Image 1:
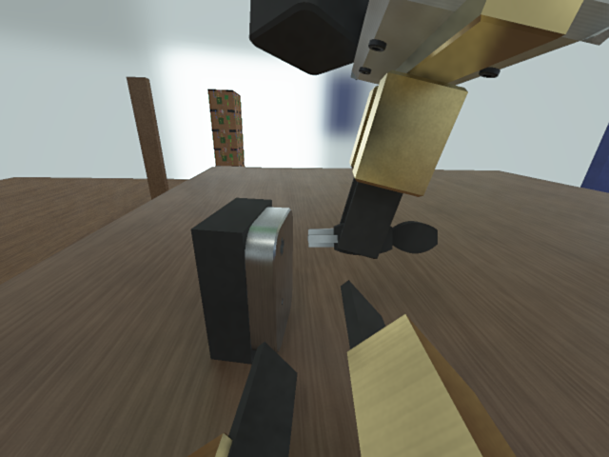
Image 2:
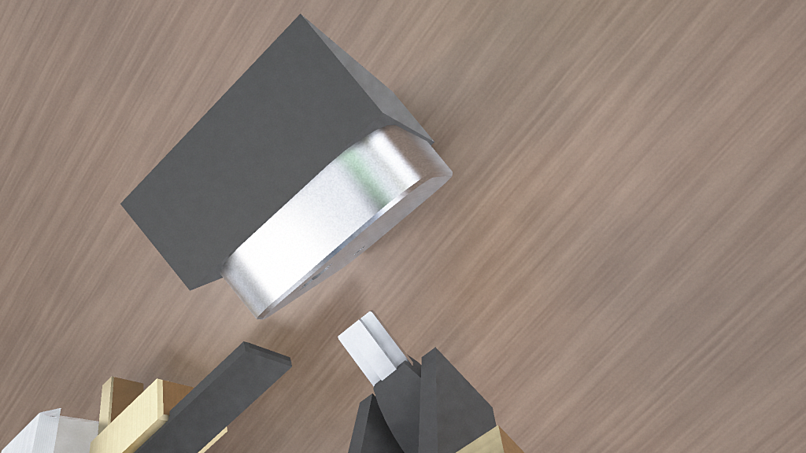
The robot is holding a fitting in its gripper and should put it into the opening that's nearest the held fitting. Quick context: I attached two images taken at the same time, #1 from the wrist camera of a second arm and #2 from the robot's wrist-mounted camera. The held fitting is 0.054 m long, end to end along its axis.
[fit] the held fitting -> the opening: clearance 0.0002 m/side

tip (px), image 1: [309, 237]
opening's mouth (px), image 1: [282, 246]
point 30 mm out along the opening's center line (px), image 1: [348, 251]
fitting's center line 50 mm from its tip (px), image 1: [425, 236]
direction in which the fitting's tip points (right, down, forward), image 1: [-0.99, 0.01, 0.14]
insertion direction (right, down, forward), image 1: [-0.99, -0.07, 0.10]
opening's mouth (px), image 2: [315, 277]
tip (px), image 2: [355, 322]
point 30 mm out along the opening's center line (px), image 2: [409, 392]
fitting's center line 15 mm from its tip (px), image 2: [403, 386]
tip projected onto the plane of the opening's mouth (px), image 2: [316, 274]
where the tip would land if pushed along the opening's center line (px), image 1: [283, 235]
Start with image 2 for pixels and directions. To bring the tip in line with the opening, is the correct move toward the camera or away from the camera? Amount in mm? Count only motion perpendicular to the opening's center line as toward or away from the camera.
away, 5 mm
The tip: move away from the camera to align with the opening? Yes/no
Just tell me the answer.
yes
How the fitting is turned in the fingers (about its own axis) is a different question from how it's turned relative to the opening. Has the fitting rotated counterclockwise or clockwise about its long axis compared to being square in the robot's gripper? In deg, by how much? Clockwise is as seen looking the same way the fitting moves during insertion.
clockwise, 15°
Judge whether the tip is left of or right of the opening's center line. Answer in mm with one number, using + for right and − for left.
0
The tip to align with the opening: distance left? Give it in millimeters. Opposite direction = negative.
0
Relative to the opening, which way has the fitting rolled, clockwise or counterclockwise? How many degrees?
clockwise, 15°
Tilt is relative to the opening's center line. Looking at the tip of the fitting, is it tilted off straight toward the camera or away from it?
Away
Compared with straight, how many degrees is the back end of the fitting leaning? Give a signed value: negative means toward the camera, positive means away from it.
-5°
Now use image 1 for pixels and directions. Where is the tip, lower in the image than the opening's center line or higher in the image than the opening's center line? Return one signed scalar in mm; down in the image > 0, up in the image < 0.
-5
